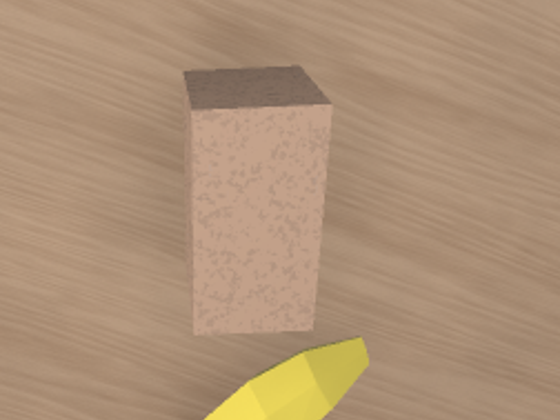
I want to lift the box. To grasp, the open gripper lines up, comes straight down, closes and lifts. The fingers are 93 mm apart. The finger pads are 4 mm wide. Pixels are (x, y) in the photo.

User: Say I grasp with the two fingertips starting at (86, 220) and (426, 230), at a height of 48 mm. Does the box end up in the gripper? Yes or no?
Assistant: No
